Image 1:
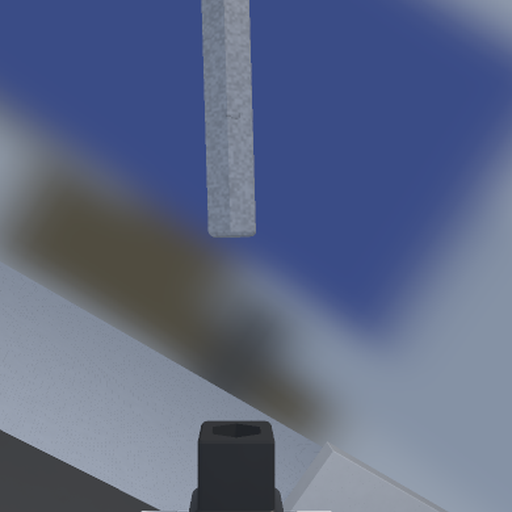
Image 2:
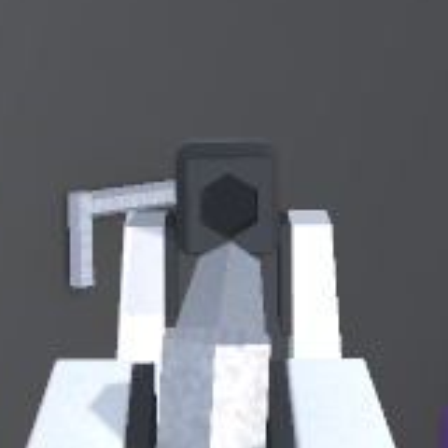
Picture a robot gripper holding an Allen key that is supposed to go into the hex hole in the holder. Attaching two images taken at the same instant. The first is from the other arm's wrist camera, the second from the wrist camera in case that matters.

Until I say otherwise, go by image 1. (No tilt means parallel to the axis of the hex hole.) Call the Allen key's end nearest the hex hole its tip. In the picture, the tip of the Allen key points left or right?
right
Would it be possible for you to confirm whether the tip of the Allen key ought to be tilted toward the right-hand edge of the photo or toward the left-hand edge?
It ought to be tilted toward the left-hand edge.
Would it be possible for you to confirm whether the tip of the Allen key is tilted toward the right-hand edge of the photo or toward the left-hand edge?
It is tilted toward the right-hand edge.
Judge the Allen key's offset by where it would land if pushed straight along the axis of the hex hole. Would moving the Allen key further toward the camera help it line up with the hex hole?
No
